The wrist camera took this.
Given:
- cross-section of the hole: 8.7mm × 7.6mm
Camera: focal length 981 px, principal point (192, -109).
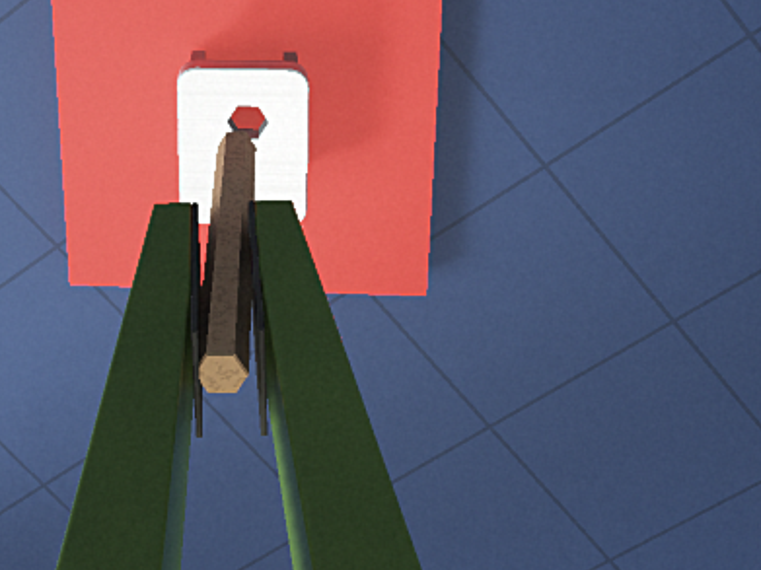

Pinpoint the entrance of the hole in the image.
(247, 122)
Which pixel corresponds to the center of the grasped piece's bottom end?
(236, 145)
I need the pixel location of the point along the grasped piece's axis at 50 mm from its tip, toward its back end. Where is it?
(224, 329)
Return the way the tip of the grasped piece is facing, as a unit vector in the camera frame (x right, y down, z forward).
[0.08, -0.27, 0.96]
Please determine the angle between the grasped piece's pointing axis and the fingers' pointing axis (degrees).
4°
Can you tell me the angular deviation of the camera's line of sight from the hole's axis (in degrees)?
29°
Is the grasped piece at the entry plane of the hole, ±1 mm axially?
No
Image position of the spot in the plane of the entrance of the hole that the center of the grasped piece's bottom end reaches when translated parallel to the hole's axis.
(239, 101)
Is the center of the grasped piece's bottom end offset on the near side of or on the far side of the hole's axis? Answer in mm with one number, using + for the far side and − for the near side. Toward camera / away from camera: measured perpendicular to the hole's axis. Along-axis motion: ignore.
-5
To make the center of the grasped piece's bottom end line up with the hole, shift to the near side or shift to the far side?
Far side
